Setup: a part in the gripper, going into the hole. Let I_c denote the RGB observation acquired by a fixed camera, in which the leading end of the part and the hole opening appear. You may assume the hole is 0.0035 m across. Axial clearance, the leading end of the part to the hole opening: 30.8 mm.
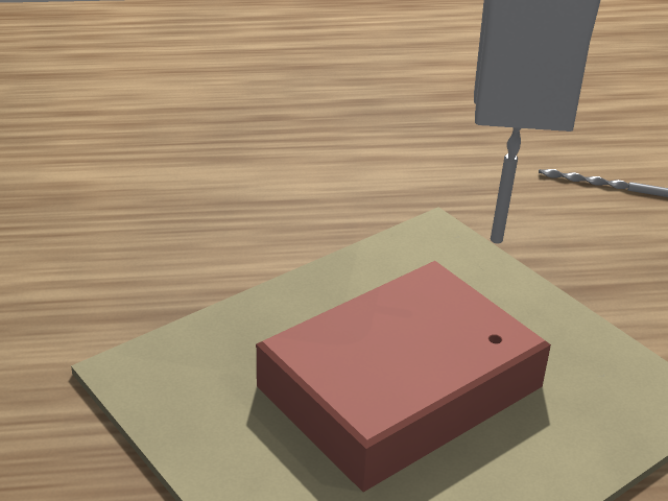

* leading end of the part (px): [496, 240]
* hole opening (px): [495, 339]
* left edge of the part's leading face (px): [490, 239]
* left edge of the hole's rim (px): [488, 338]
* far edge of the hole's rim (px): [495, 334]
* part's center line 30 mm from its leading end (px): [513, 144]
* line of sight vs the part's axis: 49 deg
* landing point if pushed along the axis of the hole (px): [482, 333]
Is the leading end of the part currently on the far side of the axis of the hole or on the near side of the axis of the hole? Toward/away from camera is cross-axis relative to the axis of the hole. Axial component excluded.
far side
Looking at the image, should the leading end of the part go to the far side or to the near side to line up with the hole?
near side
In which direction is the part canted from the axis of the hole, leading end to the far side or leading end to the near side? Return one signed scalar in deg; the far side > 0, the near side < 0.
+6
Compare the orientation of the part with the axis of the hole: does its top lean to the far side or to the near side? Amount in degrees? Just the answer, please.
near side, 6 deg
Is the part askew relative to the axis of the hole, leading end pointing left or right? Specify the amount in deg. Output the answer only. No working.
left, 1 deg
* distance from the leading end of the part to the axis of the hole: 4.0 mm
